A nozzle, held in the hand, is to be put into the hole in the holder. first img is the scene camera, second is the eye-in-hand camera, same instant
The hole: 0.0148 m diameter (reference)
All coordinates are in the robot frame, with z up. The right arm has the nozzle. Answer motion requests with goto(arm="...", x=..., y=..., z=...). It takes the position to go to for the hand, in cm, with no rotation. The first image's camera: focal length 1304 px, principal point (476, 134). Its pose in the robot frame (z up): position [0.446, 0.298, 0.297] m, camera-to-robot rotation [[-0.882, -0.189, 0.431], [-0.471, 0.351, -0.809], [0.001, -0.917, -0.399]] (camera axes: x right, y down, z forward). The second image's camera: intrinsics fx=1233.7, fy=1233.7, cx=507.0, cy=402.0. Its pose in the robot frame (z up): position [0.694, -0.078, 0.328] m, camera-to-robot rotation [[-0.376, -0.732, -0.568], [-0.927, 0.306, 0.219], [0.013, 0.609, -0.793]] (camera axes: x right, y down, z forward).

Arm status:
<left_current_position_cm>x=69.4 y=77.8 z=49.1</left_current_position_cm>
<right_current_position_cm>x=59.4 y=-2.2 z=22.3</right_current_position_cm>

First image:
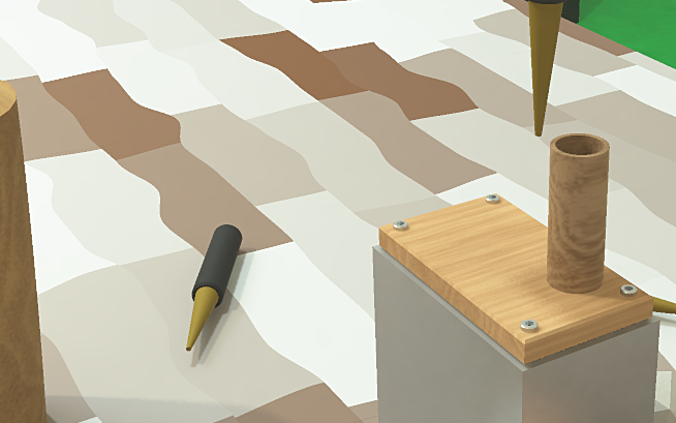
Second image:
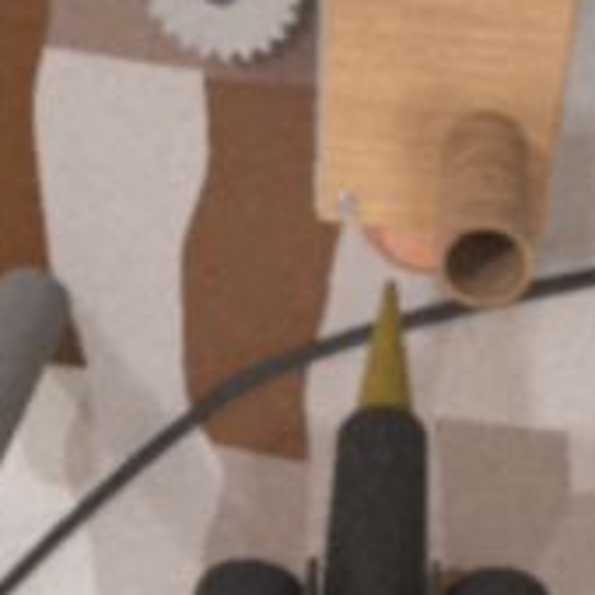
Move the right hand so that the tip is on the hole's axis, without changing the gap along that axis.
goto(arm="right", x=58.7, y=-3.7, z=22.3)
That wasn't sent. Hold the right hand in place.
goto(arm="right", x=59.4, y=-2.2, z=22.3)
